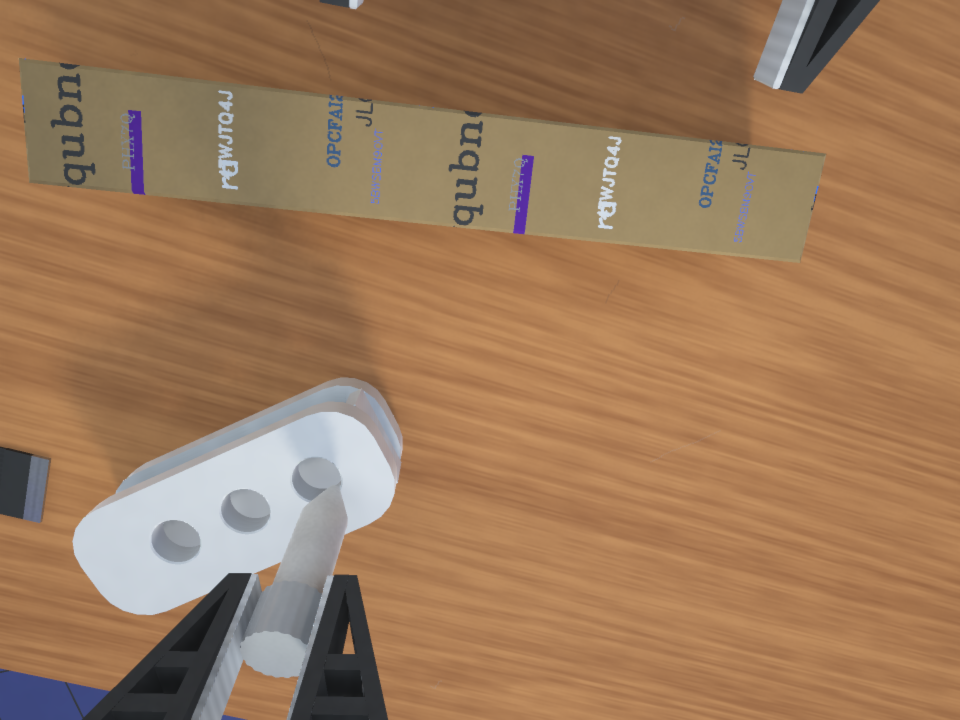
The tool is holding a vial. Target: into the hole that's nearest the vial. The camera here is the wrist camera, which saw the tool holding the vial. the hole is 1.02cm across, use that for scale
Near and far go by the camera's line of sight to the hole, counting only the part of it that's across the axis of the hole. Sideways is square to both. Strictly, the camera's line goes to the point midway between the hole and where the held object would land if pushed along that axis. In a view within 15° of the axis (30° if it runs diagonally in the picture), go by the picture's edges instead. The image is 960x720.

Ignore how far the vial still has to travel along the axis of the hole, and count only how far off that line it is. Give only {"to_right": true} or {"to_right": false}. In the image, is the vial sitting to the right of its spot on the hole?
{"to_right": true}
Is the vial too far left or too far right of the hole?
right
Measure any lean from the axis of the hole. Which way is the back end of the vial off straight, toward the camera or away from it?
Away from the camera, by 15°.
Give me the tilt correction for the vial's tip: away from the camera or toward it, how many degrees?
Away from the camera, 15°
